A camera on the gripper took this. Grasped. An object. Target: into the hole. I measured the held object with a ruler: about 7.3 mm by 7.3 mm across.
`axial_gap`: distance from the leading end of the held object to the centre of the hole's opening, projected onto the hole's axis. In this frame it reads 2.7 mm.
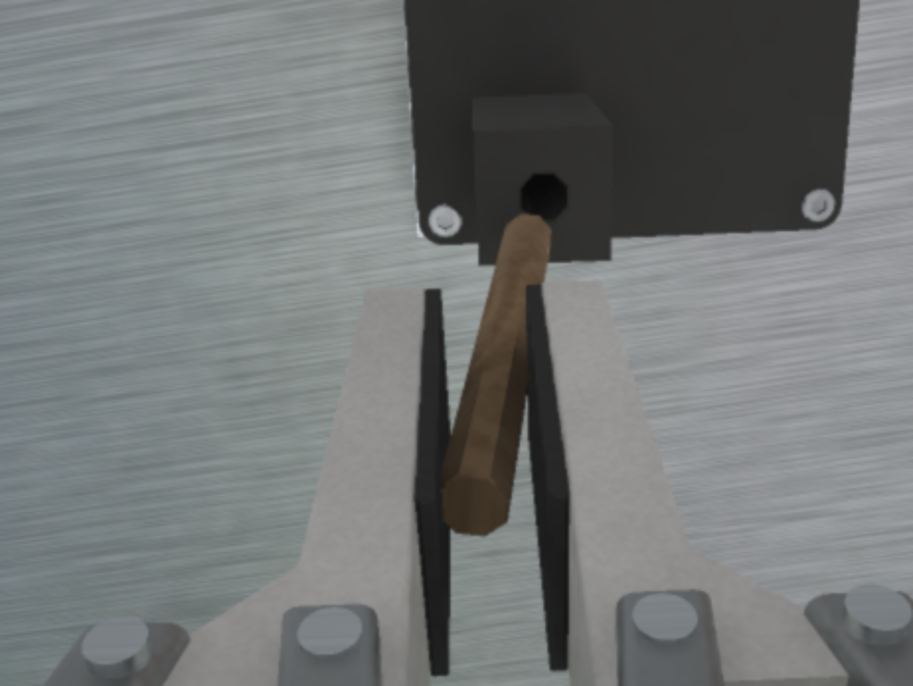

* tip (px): [528, 236]
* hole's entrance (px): [544, 197]
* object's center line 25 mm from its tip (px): [514, 301]
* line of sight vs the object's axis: 21.3 degrees
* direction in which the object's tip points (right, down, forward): [0.10, -0.48, 0.87]
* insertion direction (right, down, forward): [-0.02, -0.37, 0.93]
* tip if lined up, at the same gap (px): [545, 201]
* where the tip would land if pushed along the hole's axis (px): [527, 232]
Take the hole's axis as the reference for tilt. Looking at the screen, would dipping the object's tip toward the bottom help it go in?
Yes
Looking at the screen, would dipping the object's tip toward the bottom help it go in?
Yes
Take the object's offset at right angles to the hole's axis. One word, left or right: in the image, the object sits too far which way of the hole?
left
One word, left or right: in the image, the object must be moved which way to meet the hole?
right
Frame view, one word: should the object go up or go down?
up
